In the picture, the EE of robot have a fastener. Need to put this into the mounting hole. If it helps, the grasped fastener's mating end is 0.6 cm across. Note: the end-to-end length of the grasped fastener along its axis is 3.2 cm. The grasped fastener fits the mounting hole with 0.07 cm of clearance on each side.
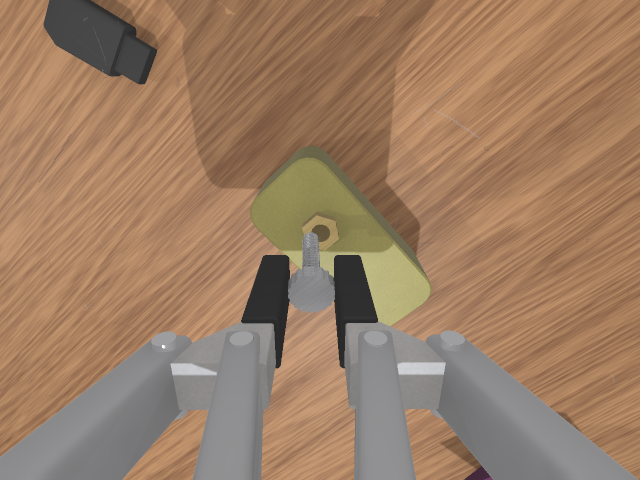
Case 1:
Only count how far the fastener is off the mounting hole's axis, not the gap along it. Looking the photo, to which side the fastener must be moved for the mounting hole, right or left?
Right

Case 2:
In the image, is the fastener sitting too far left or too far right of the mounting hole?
Left

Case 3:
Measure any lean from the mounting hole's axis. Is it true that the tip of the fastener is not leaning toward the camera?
No

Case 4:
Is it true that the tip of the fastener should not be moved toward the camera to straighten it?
Yes

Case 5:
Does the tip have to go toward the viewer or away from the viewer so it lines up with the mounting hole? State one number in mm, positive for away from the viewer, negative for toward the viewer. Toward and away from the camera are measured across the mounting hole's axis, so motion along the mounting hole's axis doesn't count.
0.2

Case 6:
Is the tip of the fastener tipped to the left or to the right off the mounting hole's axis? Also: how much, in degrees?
3 degrees left

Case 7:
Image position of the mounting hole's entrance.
(320, 233)

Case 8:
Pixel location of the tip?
(310, 238)

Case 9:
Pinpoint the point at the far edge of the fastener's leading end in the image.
(310, 245)

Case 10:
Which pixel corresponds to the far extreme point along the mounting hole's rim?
(320, 242)

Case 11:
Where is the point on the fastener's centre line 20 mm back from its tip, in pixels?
(311, 271)

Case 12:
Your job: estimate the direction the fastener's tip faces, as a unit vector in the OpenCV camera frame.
[-0.03, -0.53, 0.85]

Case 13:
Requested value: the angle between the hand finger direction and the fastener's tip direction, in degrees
10

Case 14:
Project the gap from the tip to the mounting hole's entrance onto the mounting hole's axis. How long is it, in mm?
6.4 mm

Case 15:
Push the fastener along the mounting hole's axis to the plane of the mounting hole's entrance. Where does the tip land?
(311, 232)
